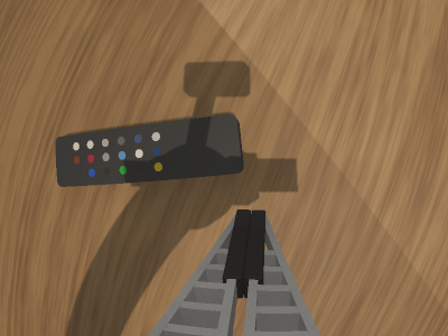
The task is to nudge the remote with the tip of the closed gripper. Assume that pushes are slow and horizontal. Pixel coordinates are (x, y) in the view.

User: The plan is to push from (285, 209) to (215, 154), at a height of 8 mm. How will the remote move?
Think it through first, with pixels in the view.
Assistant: In the view, it goes mostly left.
The center of mass is at (139, 154).
The push's line passes above the center of mass.
Pushing left, above the center of mass, turns it counterclockwise.
Answer: It slides, and turns counterclockwise by about 10° (seen from above).
